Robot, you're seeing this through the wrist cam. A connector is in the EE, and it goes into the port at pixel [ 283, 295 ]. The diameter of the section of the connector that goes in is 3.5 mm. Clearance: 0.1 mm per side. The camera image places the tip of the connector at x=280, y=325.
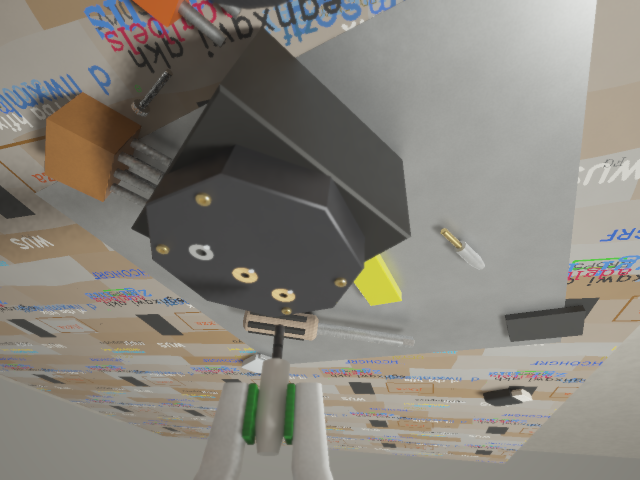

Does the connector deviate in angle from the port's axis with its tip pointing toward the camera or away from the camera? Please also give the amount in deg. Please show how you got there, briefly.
If it were straight, the connector would be seen about 65° from end-on
It's seen about 62° from end-on
Its tail end leans 65 - 62 = 3° toward the camera, so its tip points away from the camera
Answer: 3° away

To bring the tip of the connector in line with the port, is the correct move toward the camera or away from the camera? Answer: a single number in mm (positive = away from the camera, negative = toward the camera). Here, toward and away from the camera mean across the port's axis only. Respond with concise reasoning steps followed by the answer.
Tip at x=280, y=325, port at x=283, y=295
Gap along the axis ≈ 16.7 mm
Pushed straight in, it lands at x=287, y=287
Its miss has a component of 9.0 px toward the camera
Scale that way ≈ 1.3 px/mm
Offset = 9.0 / 1.3 = 6.9 mm
Answer: 6.9

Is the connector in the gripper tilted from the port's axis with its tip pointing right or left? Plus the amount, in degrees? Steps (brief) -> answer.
Tip at x=280, y=325
30 mm back along its center line: x=271, y=417
If it were straight, that would be at x=261, y=417
The difference has a component of 9.7 px right
At about 3.35 px/mm, that's 9.7 / 3.35 = 2.9 mm
Its tail end leans asin(2.9 / 30) = 6° that way, so its tip points left
Answer: 6° left

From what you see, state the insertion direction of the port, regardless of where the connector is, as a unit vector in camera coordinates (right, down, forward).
[0.11, -0.75, 0.66]

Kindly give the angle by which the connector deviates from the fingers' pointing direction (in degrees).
0

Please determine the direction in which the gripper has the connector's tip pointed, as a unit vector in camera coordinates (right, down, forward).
[0.00, -0.73, 0.69]

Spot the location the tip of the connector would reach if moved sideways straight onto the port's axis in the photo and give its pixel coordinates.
x=275, y=333
